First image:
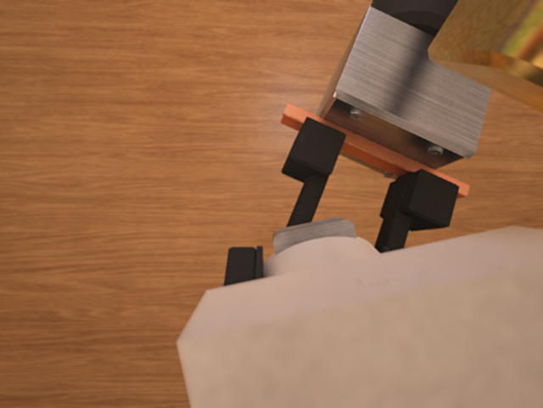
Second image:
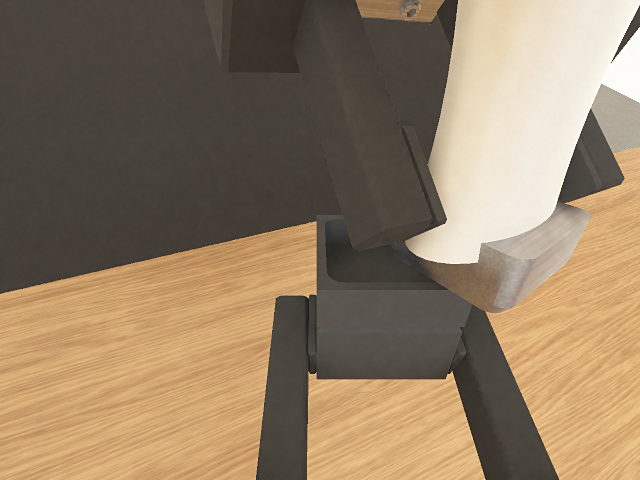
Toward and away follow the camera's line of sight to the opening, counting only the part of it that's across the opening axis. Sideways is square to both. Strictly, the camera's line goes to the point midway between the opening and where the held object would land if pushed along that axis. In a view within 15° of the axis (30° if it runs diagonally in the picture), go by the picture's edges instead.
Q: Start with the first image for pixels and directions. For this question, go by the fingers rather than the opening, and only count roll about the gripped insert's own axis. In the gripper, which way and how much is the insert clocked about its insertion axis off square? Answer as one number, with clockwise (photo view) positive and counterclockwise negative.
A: -12°
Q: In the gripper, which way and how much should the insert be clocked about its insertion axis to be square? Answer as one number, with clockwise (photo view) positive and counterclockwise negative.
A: 12°
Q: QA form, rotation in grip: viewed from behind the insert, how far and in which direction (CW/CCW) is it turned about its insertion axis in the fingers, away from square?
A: 12° CCW
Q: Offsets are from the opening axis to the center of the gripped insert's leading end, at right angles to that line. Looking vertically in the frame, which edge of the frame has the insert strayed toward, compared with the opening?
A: The top edge
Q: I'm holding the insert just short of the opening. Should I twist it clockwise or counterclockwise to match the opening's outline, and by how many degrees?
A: Clockwise, 36 degrees.
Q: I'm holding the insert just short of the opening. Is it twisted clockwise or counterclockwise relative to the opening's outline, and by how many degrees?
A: Counterclockwise, 36 degrees.
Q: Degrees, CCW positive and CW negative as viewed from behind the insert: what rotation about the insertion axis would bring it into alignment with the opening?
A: -36°
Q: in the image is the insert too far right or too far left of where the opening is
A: too far left
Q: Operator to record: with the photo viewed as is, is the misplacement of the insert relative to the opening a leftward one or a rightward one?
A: Leftward
